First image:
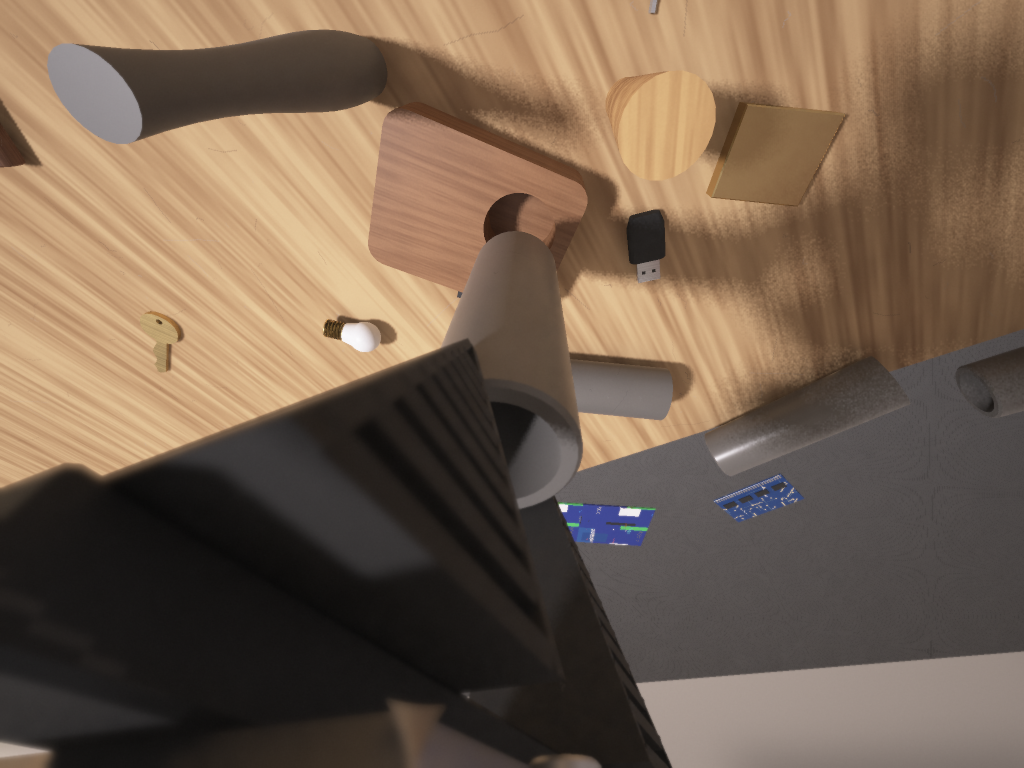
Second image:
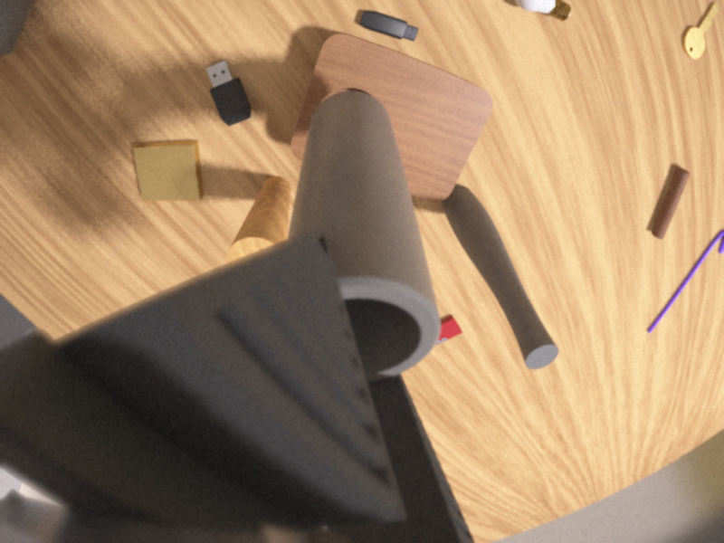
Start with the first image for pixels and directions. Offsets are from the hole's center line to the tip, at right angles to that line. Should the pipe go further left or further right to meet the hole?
left
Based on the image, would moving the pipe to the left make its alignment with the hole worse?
No
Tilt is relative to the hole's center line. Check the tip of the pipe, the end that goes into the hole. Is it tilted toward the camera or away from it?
Away from it
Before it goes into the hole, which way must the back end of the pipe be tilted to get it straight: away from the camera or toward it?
The back end must be tilted 7° away from the camera.
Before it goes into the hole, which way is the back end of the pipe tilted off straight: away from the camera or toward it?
The back end is tilted 7° toward the camera.
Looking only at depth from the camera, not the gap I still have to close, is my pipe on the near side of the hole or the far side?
It's on the far side.
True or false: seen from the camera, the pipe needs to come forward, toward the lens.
True
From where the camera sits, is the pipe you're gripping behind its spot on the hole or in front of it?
Behind
